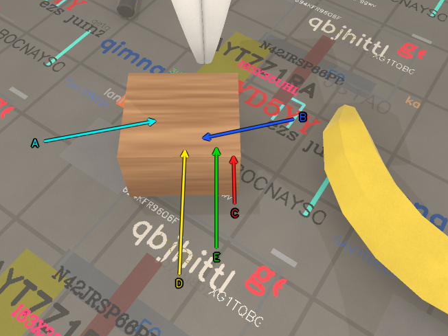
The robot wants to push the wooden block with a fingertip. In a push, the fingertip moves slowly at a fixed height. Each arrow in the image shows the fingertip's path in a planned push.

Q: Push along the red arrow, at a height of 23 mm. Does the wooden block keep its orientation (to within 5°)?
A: No
